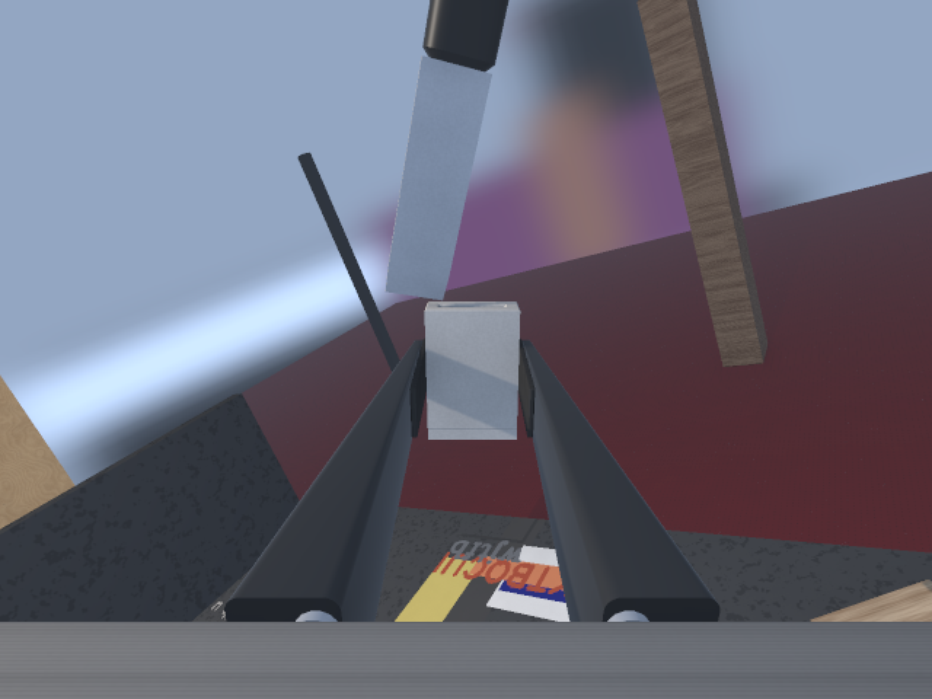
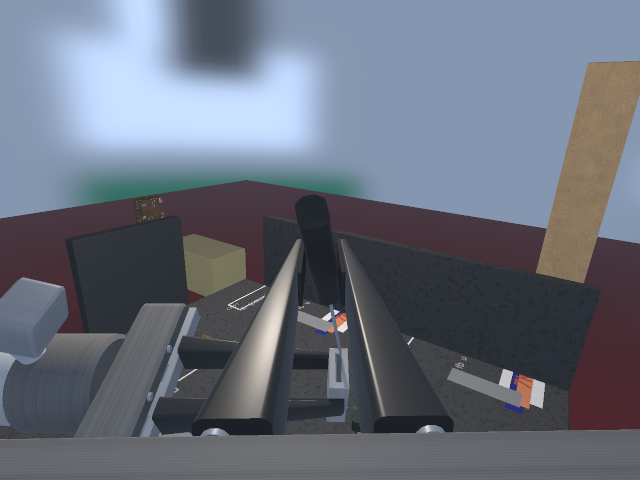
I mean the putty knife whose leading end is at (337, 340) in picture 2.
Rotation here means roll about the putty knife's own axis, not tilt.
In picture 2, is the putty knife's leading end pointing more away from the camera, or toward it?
Away
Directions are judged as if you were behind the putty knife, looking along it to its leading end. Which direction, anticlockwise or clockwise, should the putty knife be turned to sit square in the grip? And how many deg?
9° clockwise
